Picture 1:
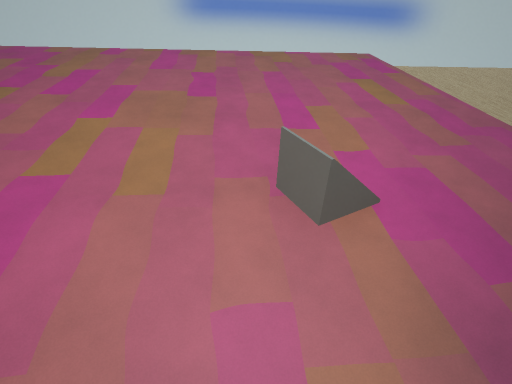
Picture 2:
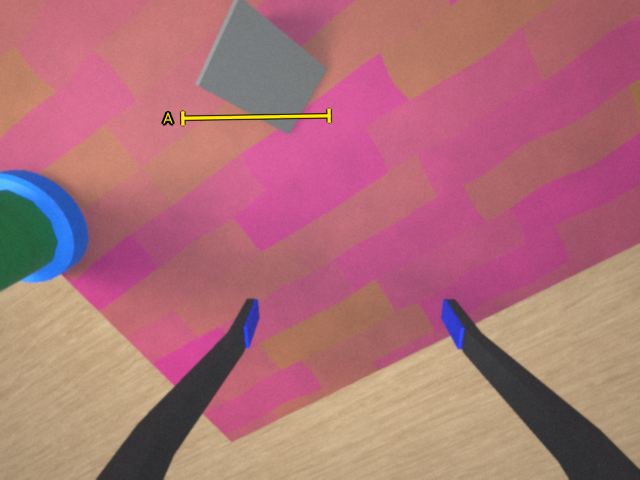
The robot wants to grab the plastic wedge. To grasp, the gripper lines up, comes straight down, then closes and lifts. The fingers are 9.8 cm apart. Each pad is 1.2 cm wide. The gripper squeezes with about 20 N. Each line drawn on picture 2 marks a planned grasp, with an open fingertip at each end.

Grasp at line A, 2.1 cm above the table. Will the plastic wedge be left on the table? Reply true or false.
true
